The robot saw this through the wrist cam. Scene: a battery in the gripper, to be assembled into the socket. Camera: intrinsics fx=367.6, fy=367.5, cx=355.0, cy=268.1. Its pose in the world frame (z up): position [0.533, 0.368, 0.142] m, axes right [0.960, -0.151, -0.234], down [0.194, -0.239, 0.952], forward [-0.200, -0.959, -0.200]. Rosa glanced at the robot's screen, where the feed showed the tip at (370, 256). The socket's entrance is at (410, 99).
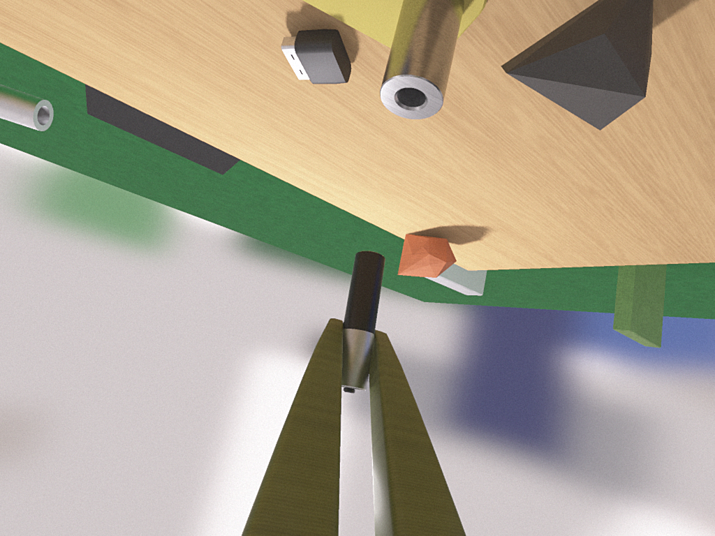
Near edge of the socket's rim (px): (413, 89)
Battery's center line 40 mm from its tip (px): (351, 374)
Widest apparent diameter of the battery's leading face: 29 px
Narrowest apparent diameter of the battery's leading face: 11 px
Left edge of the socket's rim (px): (396, 96)
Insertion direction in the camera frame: [0.23, -0.95, 0.20]
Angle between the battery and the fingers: 42 degrees
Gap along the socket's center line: 63.7 mm
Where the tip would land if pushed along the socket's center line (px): (408, 98)

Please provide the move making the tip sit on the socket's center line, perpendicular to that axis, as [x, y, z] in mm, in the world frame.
[1.0, -0.5, 0.0]

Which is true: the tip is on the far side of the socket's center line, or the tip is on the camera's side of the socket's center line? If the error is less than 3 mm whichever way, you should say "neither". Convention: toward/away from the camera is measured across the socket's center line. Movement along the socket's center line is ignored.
neither

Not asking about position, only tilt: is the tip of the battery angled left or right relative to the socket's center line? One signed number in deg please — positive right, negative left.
-4

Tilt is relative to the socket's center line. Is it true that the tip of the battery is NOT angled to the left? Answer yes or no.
no

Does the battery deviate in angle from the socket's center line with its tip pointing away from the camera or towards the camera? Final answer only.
Away

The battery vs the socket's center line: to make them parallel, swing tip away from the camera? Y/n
No

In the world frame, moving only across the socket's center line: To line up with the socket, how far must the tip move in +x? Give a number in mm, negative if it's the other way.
1.0
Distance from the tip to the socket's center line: 1.1 mm
